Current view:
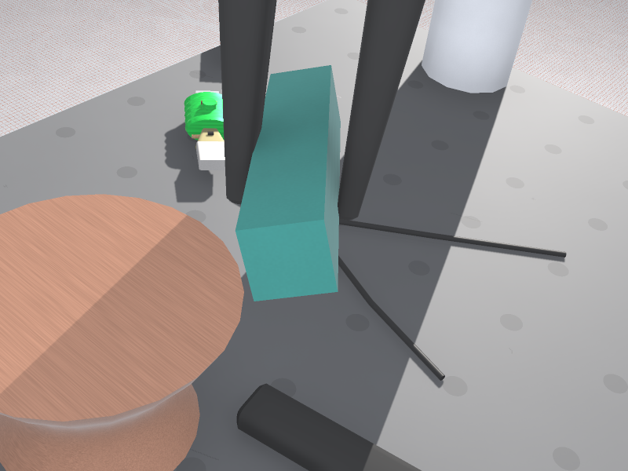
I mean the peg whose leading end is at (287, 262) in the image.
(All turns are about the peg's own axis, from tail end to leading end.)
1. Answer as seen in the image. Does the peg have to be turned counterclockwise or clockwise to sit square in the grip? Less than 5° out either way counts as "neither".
clockwise
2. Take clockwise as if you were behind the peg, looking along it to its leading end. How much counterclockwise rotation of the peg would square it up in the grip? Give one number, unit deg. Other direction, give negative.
16
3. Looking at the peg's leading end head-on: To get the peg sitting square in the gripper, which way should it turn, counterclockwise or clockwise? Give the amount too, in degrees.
clockwise, 16°
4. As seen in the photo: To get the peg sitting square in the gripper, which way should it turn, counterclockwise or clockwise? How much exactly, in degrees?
clockwise, 16°
